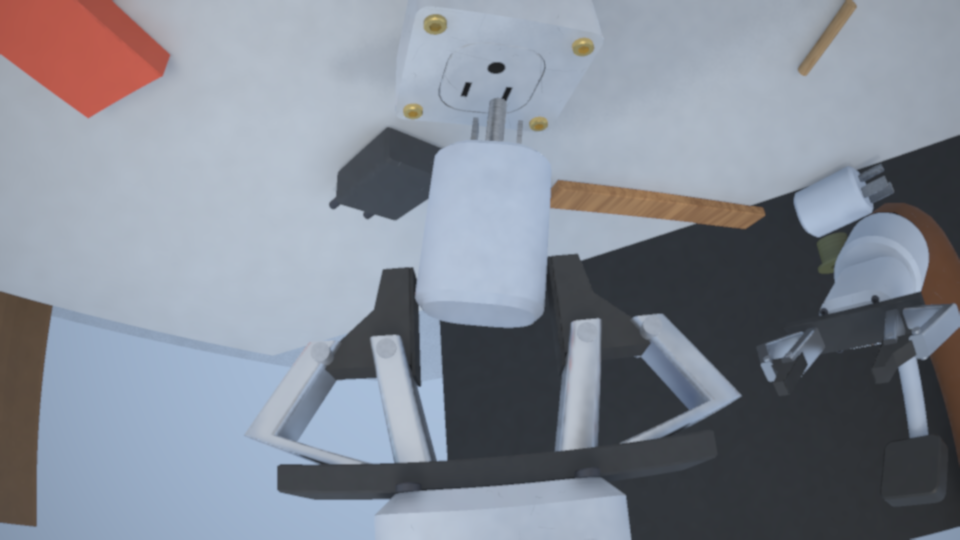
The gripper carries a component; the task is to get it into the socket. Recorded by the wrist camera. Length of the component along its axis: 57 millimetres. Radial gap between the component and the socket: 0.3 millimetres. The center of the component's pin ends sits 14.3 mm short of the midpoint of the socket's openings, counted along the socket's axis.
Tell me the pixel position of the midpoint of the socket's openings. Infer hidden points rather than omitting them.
(491, 80)
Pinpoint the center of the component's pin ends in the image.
(498, 114)
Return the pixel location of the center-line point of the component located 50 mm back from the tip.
(481, 285)
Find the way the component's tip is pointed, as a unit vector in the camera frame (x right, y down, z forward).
[0.09, -0.94, 0.32]
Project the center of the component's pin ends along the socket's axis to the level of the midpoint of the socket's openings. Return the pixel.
(494, 76)
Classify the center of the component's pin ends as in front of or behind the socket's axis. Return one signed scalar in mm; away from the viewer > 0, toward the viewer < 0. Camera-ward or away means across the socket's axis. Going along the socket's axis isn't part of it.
-1.9
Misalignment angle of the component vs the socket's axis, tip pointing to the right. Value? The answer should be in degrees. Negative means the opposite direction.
10
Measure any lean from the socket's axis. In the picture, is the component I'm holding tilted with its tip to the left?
No
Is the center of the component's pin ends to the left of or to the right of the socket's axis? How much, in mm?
Right, 1.1 mm
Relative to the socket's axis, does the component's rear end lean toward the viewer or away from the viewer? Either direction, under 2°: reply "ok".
Away
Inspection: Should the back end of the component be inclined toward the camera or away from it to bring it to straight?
The back end should be inclined 2° toward the camera.
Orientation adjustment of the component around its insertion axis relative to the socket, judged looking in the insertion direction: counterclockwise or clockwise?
clockwise
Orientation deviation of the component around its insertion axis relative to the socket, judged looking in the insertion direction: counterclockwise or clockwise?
counterclockwise
